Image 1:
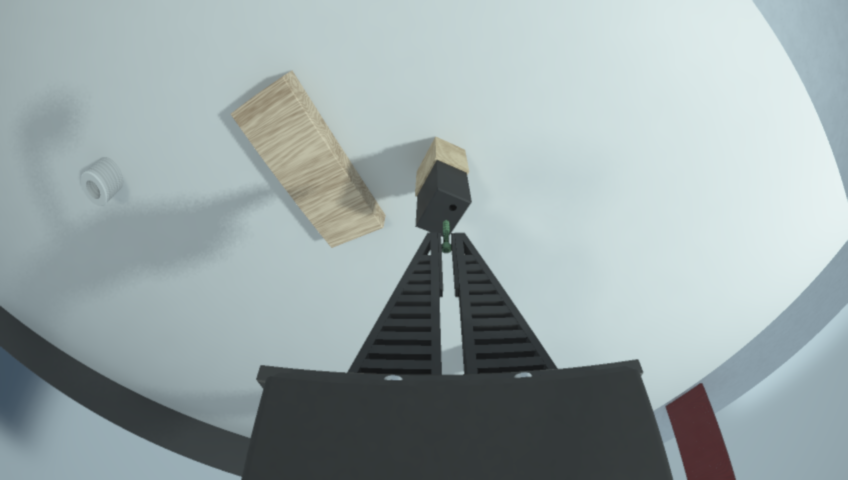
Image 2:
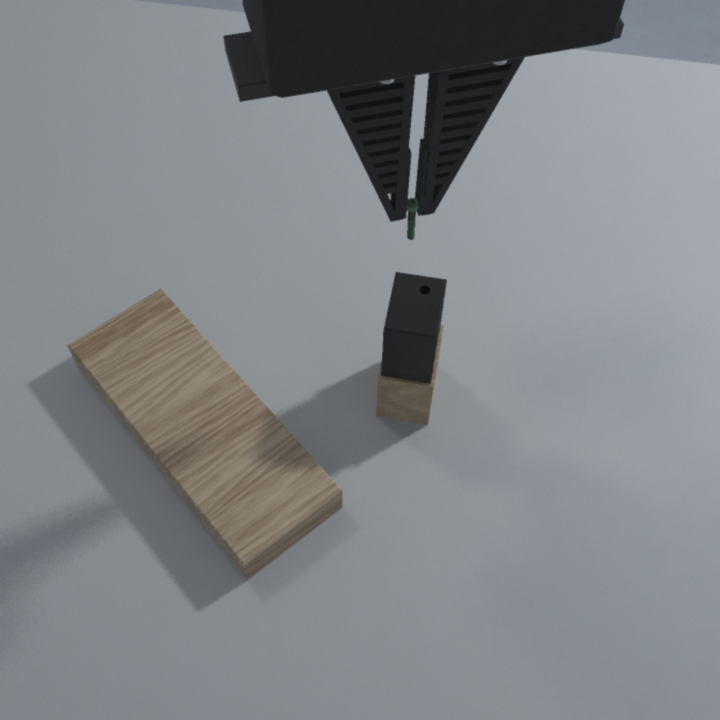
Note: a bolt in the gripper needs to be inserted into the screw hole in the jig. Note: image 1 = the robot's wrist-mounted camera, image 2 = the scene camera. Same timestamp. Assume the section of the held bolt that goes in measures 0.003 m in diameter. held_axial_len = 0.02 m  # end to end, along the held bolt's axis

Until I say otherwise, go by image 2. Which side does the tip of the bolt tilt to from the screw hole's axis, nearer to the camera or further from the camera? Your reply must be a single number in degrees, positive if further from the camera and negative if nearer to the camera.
1
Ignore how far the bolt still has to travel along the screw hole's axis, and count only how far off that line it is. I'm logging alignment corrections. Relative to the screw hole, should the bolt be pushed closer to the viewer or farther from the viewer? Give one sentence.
It should be pushed closer to the viewer.
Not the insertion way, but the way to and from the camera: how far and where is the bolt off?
6 mm too far from the camera
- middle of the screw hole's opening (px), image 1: (452, 207)
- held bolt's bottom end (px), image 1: (446, 222)
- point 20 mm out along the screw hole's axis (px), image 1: (454, 230)
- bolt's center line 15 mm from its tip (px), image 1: (446, 243)
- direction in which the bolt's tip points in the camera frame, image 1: [0.04, -0.65, 0.76]
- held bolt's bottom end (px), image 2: (410, 237)
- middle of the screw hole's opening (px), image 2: (424, 290)
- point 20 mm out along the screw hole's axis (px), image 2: (428, 258)
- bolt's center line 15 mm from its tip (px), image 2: (411, 211)
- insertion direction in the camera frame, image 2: [-0.01, 0.54, 0.84]
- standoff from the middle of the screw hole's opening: 25 mm
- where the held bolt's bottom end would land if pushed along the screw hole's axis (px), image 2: (407, 276)
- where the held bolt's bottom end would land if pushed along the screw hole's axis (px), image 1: (444, 195)
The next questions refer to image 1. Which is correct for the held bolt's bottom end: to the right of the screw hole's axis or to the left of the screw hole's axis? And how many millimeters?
left, 4 mm
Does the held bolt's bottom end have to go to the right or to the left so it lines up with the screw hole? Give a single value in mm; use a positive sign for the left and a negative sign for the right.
-4
